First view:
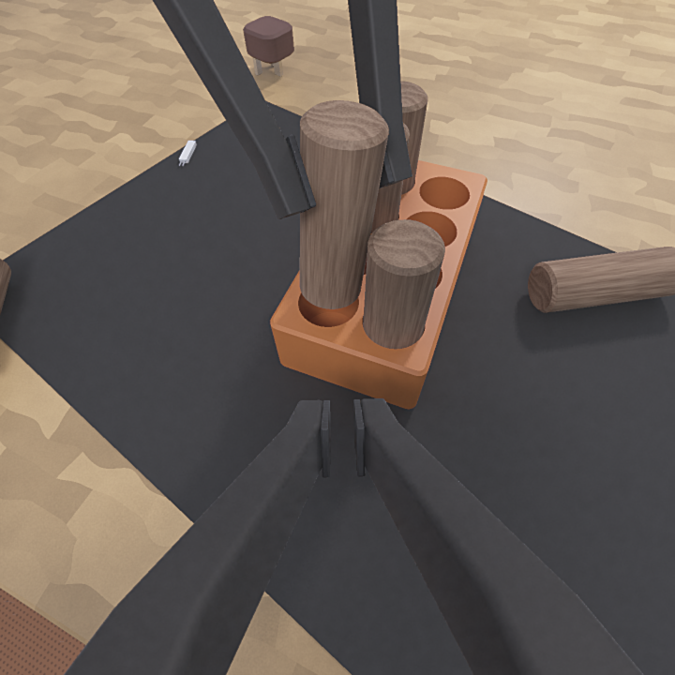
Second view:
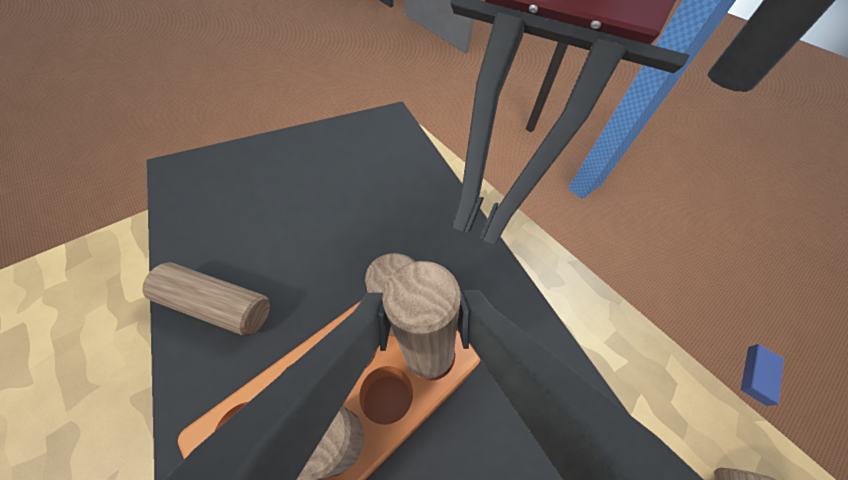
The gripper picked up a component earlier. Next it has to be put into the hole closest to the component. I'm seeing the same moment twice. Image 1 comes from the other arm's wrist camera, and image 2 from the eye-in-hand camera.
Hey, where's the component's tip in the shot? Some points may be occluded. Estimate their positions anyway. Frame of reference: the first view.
(330, 288)
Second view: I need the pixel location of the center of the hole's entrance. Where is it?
(430, 354)
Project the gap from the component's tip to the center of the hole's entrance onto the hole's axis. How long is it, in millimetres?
9.0 mm
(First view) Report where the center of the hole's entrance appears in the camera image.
(328, 301)
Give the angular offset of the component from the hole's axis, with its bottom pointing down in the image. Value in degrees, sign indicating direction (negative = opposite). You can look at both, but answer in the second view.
0
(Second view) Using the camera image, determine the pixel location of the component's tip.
(428, 351)
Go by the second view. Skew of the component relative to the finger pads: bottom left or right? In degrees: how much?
Right, 2°
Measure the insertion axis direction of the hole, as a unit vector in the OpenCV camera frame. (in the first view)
[0.01, 0.55, 0.84]
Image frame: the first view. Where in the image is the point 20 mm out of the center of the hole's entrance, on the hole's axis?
(327, 275)
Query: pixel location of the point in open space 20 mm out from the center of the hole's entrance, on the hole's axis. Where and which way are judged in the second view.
(433, 344)
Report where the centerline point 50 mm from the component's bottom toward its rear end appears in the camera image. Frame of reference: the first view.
(337, 203)
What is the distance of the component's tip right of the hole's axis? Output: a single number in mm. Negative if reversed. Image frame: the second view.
-1.8
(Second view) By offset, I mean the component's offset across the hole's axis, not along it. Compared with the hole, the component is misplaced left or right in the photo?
Left
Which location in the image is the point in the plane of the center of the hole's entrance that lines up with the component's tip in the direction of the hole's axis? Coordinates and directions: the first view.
(330, 299)
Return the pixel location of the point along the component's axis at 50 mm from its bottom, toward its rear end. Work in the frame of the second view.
(425, 323)
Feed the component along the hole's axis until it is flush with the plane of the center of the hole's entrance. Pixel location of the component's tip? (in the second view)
(427, 355)
